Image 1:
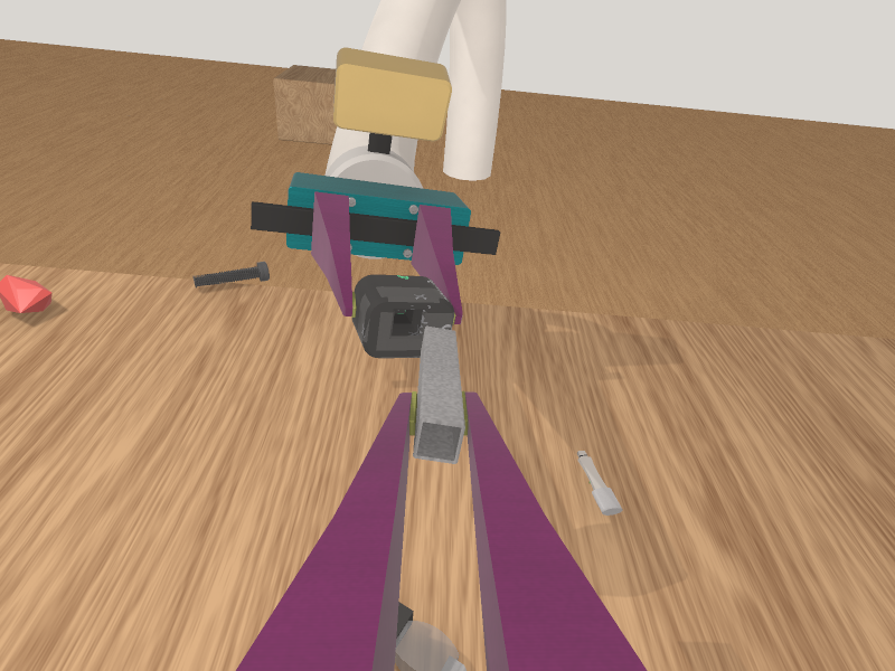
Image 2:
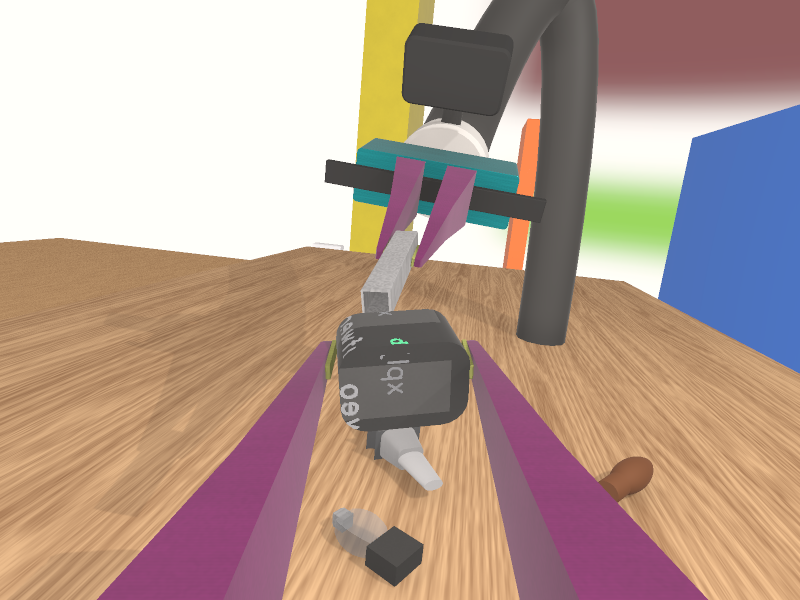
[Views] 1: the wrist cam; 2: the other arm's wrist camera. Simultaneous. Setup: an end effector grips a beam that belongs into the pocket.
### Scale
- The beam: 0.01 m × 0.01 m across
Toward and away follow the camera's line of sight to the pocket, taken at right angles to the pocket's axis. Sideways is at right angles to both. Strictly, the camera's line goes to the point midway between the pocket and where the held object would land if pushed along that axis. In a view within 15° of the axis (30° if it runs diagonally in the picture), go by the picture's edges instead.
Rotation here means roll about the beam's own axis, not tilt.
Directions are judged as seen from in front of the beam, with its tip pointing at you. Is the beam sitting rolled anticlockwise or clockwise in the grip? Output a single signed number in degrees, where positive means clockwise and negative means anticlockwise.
-10.4
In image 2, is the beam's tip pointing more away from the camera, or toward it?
toward
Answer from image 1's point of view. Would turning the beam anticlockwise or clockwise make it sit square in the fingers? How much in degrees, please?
10.4 deg anticlockwise
